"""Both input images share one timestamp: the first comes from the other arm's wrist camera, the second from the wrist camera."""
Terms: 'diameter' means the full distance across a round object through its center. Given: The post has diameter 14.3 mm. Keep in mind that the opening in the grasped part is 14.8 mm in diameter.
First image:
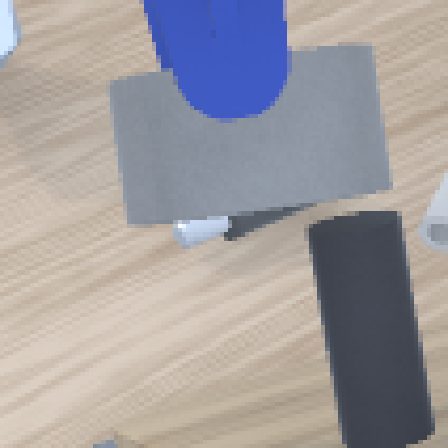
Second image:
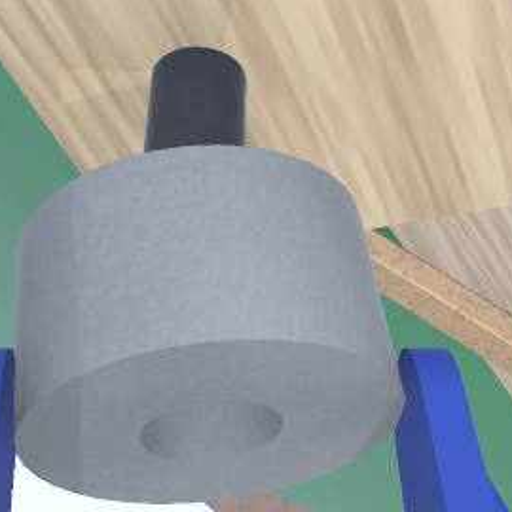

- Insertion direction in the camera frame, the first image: [0.18, 0.97, 0.16]
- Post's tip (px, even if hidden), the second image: (186, 274)

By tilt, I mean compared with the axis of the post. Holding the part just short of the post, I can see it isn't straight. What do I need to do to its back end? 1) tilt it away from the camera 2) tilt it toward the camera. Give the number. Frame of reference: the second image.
2

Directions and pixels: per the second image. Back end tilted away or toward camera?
away

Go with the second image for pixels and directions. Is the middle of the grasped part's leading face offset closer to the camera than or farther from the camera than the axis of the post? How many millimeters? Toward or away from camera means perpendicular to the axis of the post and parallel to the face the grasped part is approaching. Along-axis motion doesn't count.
Closer, 13.3 mm
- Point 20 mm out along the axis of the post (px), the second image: (177, 428)
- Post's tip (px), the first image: (352, 222)
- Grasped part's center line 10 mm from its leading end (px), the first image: (250, 141)
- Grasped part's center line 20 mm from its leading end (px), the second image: (209, 418)
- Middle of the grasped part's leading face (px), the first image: (259, 208)
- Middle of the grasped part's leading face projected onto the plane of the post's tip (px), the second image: (191, 212)
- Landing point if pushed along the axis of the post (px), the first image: (264, 238)

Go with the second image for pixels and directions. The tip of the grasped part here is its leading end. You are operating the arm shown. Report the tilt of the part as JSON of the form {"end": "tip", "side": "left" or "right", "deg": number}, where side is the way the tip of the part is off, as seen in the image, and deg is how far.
{"end": "tip", "side": "left", "deg": 9}

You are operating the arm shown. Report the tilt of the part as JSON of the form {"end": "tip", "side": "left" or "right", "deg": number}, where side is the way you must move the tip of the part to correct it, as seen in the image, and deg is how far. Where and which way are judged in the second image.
{"end": "tip", "side": "right", "deg": 9}
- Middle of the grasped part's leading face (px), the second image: (189, 246)
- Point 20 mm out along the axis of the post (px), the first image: (330, 90)

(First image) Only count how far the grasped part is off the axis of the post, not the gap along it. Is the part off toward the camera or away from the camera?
toward the camera

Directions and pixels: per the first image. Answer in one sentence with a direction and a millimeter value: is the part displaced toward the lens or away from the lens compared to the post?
It is displaced 0.9 mm toward the lens.
